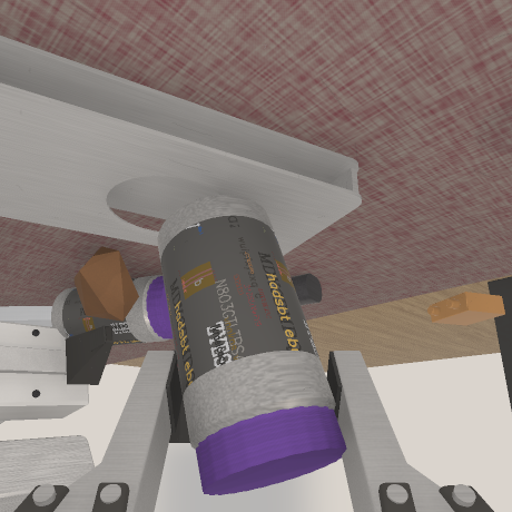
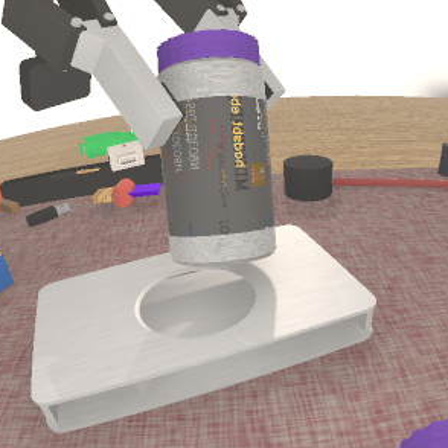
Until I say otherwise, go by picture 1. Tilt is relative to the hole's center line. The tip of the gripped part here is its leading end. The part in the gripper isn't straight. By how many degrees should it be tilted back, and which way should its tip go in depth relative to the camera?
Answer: 16°, tip toward the camera
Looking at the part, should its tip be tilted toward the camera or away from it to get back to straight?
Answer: toward
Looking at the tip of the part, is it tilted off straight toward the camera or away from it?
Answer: Away
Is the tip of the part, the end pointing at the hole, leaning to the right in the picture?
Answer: No
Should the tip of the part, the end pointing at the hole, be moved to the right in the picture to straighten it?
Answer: Yes
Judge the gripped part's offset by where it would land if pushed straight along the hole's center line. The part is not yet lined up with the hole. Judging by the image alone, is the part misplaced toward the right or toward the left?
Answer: Toward the right
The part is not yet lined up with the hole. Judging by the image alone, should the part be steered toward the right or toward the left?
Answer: Toward the left
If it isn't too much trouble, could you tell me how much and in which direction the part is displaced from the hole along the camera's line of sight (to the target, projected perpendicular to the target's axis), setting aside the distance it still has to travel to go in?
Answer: 4 mm toward the camera
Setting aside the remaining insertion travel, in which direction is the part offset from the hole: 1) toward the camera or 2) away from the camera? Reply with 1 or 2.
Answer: 1
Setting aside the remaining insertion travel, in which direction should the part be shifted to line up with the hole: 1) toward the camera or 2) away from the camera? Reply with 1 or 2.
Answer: 2
